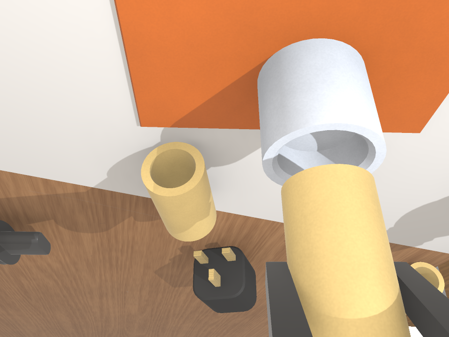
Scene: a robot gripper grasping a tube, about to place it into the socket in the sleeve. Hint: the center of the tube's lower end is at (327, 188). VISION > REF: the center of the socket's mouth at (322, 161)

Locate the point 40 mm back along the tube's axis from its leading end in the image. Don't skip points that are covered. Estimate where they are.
(345, 309)
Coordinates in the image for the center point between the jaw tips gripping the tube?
(333, 270)
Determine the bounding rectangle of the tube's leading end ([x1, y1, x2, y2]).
[281, 164, 374, 209]
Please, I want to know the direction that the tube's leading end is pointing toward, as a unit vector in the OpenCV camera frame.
[0.00, -0.84, 0.54]
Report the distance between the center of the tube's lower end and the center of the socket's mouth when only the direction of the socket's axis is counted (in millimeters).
11.5 mm
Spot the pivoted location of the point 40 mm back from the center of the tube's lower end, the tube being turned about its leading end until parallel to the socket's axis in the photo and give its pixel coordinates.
(345, 309)
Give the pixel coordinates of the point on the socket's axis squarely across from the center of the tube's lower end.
(327, 189)
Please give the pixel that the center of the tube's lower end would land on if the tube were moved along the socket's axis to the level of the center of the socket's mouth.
(322, 160)
